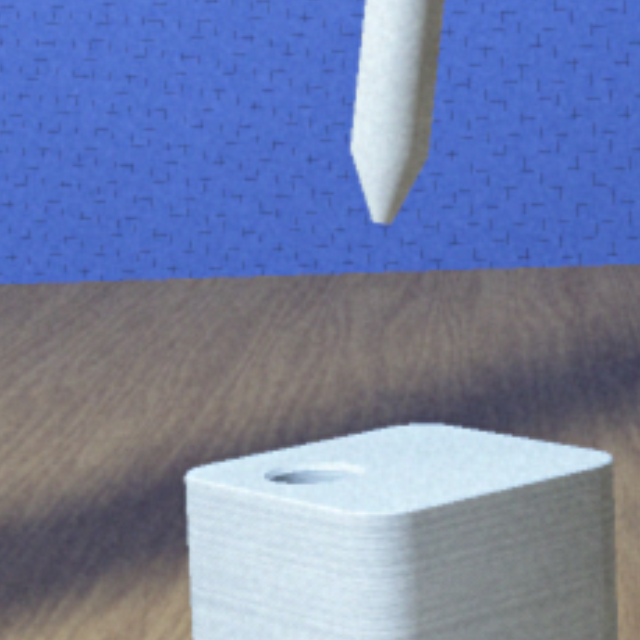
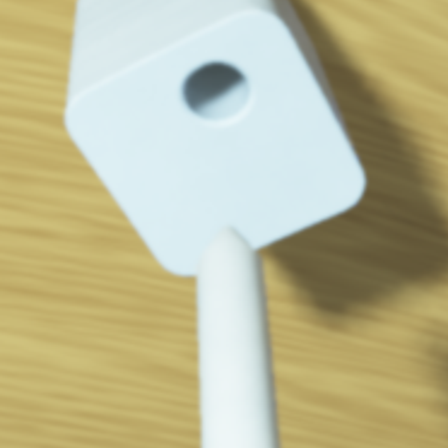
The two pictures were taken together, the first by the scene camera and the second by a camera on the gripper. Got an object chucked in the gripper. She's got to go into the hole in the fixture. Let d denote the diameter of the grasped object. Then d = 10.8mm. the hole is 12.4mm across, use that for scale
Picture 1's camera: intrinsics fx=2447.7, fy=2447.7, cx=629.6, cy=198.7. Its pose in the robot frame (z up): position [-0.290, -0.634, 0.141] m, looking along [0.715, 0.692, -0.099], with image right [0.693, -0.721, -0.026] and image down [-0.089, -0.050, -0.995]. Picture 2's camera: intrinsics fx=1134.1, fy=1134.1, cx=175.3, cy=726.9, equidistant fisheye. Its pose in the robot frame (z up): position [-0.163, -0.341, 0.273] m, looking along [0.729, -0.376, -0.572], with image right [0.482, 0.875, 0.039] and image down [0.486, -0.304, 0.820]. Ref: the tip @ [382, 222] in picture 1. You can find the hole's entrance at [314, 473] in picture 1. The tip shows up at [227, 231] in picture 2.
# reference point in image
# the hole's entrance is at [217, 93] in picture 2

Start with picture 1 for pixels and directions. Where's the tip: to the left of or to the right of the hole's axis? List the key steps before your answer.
Tip at [382, 222], hole at [314, 473]
Gap along the axis ≈ 34.5 mm
Pushed straight in, it lands at [391, 466]
Its miss has a component of 77.0 px to the right
Scale that way ≈ 7.21 px/mm
Offset = 77.0 / 7.21 = 10.7 mm
Answer: Right
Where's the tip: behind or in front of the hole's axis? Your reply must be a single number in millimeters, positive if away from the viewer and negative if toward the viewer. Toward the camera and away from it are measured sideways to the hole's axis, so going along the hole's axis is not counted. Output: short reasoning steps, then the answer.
Picture 1: tip at [382, 222], hole at [314, 473]
Picture 2: tip at [227, 231], hole at [217, 93]
Let g be the gap along the axis, d the offset away from picture 1's camera, and s the offset to the right in picture 1
s ≈ 10.7 mm
In picture 1 it looks 34.1 mm out along the axis: 0.98 g + 0.2 d = 34.1
In picture 2 it looks -2.3 mm across the axis (right is positive): 0.94 d - 0.35 s = -2.3
Solving: g = 34.5 mm, d = 1.5 mm
Answer: 1.5
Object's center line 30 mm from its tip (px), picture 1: [404, 6]
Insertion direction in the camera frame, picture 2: [-0.04, -0.82, 0.57]
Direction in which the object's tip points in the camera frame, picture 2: [-0.01, -0.89, 0.46]
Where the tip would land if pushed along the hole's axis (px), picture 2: [214, 144]
